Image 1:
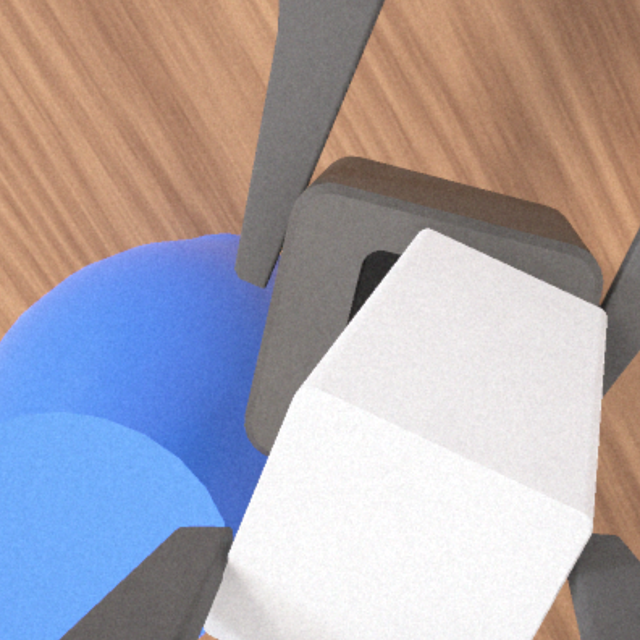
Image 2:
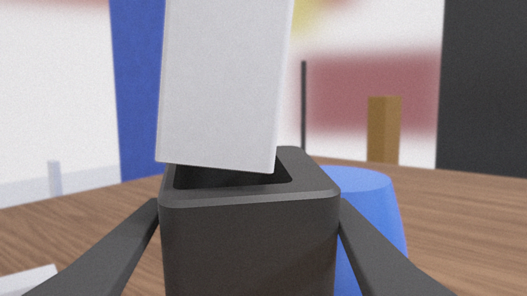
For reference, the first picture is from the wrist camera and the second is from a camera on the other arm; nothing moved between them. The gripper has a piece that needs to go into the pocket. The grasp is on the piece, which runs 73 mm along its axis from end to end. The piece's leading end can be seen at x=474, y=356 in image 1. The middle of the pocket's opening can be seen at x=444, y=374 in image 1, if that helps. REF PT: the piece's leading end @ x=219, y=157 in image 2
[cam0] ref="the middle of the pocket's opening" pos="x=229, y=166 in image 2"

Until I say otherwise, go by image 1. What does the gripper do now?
Tilt the piece's back end 9° to the right and 4° toward the viewer, pivoting on its tip. Turn it 9° anticlockwise, as seen from its back end. Shift the piece 5.2 mm to the left and 4.4 mm away from the viewer. Then slide it straight in.

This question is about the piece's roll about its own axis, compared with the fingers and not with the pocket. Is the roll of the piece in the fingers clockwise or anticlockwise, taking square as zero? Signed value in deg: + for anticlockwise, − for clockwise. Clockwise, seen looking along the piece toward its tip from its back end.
-22
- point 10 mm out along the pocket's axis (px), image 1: x=444, y=391
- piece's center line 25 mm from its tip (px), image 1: x=452, y=412
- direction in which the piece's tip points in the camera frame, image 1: [0.17, -0.33, 0.93]
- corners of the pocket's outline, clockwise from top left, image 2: x=178, y=152, x=271, y=148, x=295, y=182, x=171, y=190
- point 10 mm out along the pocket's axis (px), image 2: x=229, y=138
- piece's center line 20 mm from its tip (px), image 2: x=225, y=95
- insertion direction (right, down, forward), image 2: [0.00, 0.96, 0.28]
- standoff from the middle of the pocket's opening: 5.3 mm
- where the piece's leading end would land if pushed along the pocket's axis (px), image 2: x=220, y=172
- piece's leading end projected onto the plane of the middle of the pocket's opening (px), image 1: x=473, y=348
